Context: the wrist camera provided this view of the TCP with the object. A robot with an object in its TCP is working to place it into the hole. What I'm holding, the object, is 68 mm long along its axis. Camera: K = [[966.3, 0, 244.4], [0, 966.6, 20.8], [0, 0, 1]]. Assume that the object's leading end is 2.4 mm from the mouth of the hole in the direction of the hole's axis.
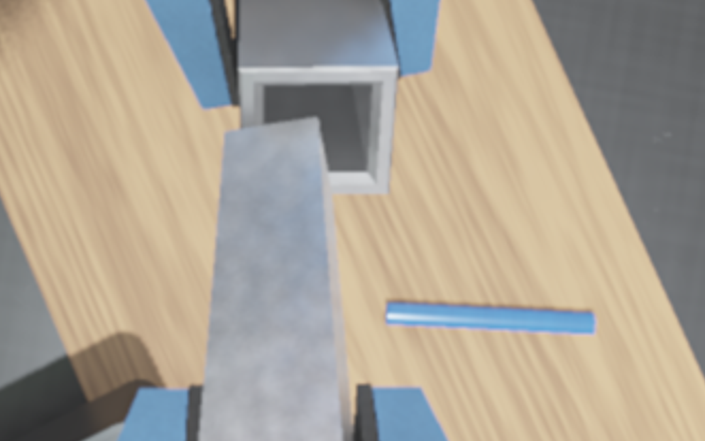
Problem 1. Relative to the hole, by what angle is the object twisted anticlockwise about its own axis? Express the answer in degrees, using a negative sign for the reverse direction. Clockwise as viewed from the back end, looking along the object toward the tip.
10
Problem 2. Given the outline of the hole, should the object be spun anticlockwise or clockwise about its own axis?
clockwise
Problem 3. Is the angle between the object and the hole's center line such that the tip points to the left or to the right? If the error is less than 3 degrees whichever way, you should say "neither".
neither
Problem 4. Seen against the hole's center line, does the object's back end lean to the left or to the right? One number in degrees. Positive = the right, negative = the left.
-1
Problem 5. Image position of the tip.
[278, 161]
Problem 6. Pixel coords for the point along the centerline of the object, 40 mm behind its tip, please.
[281, 361]
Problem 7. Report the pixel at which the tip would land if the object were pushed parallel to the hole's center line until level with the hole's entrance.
[278, 152]
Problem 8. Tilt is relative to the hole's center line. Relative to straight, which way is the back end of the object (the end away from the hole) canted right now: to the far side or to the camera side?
Camera side
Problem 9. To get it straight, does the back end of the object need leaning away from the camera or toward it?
Away from the camera
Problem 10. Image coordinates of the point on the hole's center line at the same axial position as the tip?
[317, 144]
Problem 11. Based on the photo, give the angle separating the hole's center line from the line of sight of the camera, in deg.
35 degrees
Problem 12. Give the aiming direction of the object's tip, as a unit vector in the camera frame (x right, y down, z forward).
[0.03, -0.44, 0.90]
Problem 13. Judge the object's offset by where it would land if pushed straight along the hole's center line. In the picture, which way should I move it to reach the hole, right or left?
right
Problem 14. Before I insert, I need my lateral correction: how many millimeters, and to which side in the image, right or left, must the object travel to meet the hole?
6 mm, right
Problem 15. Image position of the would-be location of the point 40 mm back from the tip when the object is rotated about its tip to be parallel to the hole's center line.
[288, 371]
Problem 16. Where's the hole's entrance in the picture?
[316, 134]
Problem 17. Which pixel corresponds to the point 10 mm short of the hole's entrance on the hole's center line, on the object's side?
[321, 175]
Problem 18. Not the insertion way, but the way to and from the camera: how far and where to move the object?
3 mm closer to the camera
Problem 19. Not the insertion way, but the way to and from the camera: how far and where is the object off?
3 mm too far from the camera
